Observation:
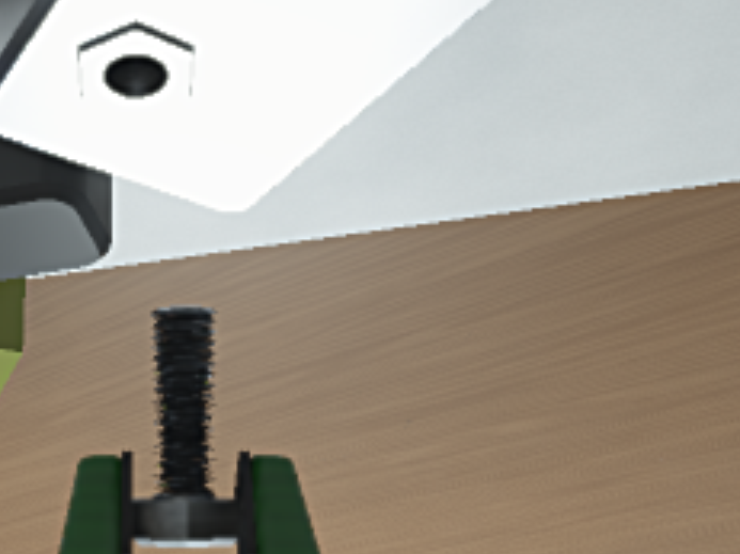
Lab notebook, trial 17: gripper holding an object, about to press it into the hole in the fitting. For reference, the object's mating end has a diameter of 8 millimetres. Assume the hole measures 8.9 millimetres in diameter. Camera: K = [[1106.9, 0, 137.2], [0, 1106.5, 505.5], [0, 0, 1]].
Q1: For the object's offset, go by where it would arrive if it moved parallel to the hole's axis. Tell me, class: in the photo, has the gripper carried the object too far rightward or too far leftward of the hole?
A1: It has carried it too far rightward.

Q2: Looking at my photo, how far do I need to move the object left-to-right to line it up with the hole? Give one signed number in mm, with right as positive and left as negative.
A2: -6 mm

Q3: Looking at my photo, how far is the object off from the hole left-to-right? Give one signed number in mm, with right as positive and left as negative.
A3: +6 mm

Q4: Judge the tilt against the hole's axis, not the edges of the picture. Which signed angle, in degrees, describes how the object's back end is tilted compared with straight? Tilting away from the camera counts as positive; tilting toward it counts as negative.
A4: +22°

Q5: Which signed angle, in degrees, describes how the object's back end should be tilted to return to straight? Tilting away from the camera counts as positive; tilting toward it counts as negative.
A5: -22°

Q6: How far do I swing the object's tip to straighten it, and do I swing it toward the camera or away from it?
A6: 22°, away from the camera
